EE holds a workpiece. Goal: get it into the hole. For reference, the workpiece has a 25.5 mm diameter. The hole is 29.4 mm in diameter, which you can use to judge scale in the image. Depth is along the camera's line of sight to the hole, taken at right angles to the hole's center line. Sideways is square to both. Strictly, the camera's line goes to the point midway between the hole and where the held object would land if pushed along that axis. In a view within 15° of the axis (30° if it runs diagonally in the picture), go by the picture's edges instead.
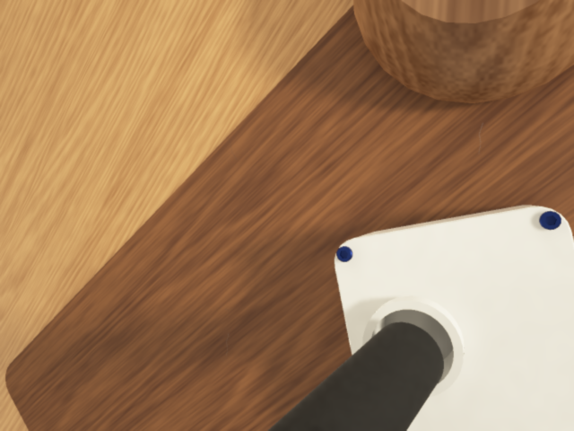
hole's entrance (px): (410, 349)
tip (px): (407, 357)
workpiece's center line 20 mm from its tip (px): (384, 382)
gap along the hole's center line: 6 mm
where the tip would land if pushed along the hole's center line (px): (409, 351)
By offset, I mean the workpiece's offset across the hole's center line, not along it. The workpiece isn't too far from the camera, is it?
Yes, it is.
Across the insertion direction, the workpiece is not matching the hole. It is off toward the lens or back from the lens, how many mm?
Back from the lens, 1 mm.
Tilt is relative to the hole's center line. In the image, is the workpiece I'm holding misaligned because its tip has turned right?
Yes
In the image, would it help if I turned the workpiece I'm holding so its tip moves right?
No
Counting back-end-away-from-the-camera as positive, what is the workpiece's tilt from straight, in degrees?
10.9 degrees
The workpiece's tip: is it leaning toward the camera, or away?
toward
